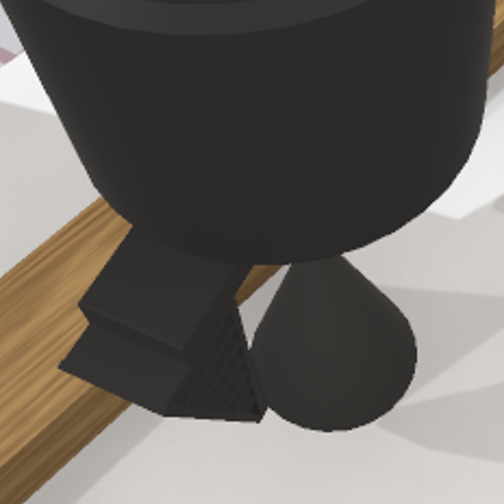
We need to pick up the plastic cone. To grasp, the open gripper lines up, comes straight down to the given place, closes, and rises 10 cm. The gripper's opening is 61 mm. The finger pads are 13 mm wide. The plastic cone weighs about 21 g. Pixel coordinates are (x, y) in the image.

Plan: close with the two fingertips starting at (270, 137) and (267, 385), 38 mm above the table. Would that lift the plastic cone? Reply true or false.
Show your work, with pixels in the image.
Way in: clear.
The fingers overlap it by 5 mm from their tips.
They only catch its edge, so the first finger pushes it aside.
Answer: false
